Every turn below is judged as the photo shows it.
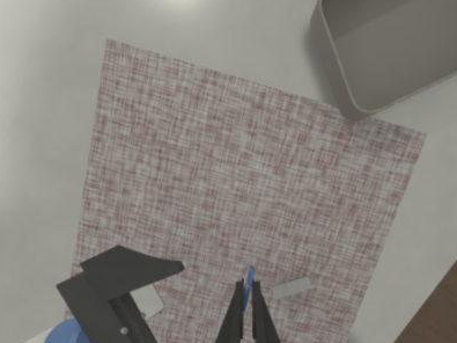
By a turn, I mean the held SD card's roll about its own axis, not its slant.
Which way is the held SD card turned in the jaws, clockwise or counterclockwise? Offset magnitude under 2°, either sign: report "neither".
clockwise

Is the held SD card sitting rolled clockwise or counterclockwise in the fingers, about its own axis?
clockwise
